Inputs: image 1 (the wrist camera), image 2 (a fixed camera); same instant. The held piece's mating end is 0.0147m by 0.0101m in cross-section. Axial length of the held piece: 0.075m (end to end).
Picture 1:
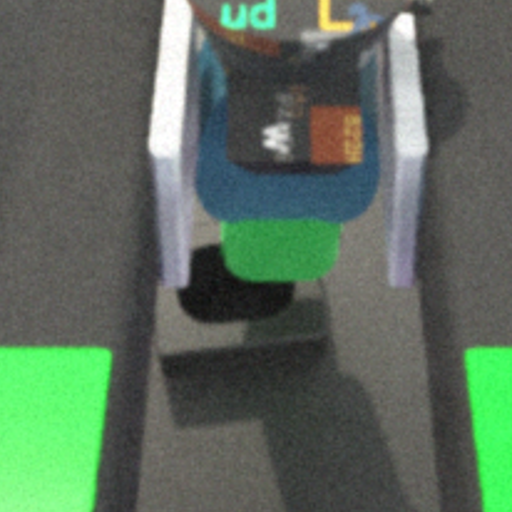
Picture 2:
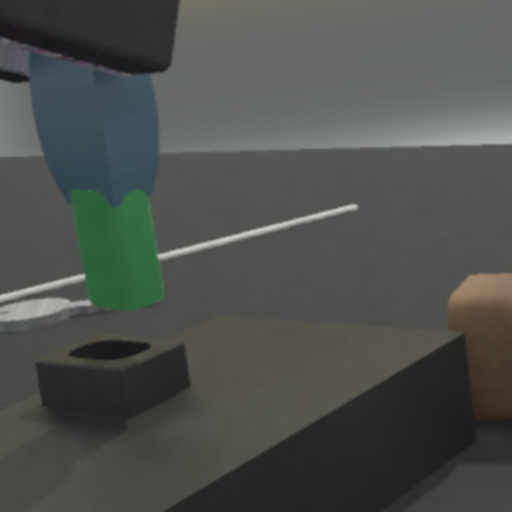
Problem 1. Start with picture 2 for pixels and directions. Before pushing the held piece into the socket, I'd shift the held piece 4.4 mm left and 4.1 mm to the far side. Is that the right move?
Not yet. Tilt the held piece's rear end 3° to the far side, pivoting on its lower end. Roll it 8° counterclockwise, as seen from its rear end. Then make that move, and push it straight in.
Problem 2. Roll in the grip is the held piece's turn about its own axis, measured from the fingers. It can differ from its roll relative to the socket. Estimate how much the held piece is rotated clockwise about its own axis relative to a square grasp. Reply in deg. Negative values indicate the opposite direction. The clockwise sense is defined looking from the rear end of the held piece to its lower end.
0
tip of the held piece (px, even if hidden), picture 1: x=280, y=244
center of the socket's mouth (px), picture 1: x=235, y=280
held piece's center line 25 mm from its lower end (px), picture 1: x=284, y=167
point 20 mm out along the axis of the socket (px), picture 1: x=230, y=218
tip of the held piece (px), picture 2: x=126, y=299
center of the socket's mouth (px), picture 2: x=109, y=349
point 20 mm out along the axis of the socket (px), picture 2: x=94, y=244
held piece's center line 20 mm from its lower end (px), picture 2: x=108, y=192
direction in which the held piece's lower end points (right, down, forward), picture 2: [0.14, 0.97, 0.19]
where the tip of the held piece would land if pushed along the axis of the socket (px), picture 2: x=134, y=351
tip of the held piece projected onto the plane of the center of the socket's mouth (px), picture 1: x=280, y=273
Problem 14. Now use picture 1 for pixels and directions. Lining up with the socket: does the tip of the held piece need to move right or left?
left
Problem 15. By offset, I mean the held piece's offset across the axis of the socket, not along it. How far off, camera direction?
0.7 mm too far from the camera.
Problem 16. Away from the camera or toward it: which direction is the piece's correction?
Toward the camera.
